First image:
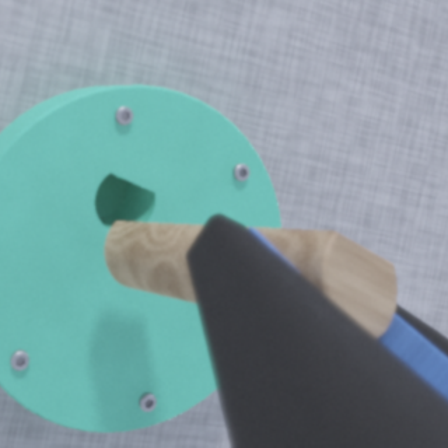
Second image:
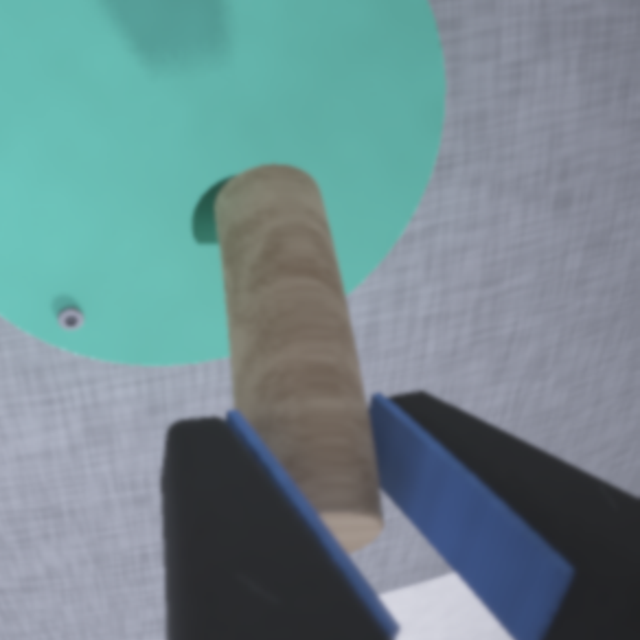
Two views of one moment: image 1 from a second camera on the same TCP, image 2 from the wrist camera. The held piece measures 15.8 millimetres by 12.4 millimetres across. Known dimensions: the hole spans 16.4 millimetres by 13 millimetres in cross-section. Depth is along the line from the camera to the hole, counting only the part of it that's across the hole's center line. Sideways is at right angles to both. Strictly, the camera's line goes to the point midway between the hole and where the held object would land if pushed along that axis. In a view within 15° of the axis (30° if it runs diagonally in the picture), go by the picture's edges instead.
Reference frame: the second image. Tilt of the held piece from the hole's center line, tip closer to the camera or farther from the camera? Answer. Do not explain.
Closer
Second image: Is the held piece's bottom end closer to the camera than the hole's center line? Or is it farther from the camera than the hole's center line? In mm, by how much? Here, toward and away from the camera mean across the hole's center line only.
Closer, 8 mm
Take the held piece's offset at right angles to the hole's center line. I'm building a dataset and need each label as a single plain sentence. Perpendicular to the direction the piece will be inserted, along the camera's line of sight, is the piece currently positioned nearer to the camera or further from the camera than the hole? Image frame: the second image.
It is positioned nearer to the camera.
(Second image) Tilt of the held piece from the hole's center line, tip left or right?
Right
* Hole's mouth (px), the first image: [125, 200]
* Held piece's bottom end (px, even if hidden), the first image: [132, 250]
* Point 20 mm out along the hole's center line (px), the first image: [166, 220]
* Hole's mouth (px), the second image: [239, 218]
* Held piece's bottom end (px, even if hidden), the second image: [268, 203]
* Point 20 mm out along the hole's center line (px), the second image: [275, 289]
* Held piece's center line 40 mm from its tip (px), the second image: [305, 455]
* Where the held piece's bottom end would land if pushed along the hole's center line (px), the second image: [246, 166]
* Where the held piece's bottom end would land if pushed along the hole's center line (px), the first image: [111, 236]
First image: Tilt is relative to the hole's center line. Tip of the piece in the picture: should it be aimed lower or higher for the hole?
higher
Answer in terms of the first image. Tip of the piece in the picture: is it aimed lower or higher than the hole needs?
lower
